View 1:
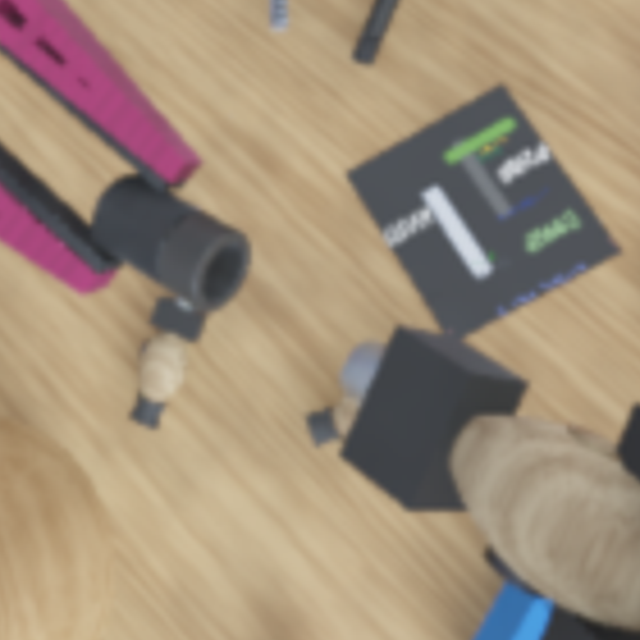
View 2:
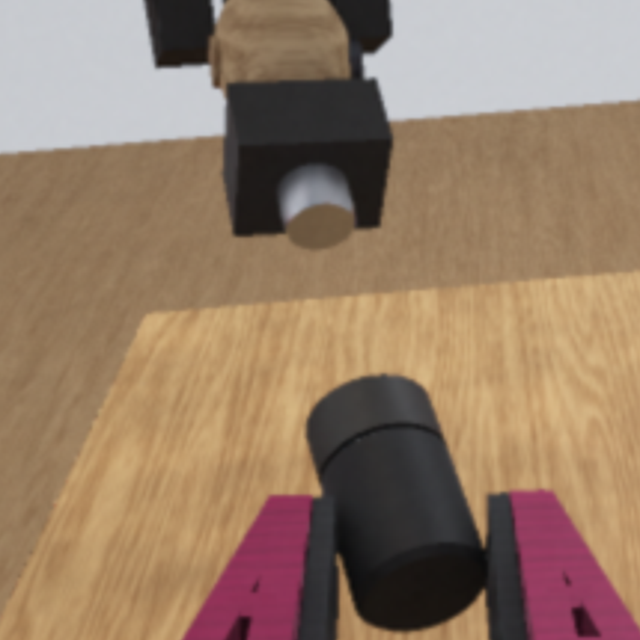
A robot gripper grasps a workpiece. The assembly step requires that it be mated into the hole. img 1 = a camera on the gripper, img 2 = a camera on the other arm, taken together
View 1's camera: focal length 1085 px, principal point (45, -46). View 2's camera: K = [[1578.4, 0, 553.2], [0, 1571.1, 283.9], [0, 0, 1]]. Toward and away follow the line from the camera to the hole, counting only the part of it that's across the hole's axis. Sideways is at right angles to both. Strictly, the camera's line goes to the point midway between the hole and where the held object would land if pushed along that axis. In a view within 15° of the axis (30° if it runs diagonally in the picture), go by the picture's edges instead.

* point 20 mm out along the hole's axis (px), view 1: (331, 337)
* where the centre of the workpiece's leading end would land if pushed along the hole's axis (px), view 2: (375, 392)
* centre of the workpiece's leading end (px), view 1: (360, 366)
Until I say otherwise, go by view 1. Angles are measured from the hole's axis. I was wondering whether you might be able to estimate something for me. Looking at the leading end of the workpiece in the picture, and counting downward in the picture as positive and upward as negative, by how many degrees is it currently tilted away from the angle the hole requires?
-4°
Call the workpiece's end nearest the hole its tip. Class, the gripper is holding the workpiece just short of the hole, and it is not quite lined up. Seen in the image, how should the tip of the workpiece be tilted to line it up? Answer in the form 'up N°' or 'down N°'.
down 4°
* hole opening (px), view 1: (224, 273)
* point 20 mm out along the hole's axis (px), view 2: (327, 292)
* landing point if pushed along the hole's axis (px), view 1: (209, 274)
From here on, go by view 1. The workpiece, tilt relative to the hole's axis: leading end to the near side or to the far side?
far side
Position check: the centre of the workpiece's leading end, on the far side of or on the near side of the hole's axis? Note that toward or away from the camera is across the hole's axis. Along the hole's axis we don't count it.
near side
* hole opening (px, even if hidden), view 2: (367, 416)
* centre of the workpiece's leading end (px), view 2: (321, 227)
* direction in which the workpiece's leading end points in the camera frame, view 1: [-0.56, -0.26, 0.79]
